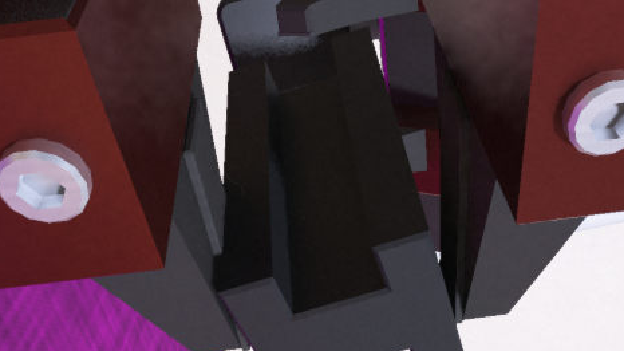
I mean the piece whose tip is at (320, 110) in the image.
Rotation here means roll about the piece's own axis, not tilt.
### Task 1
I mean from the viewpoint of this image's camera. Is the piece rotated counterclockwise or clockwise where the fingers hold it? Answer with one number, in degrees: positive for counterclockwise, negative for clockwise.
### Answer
12

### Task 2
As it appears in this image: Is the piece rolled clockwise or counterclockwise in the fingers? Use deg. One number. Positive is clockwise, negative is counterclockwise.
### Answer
-12
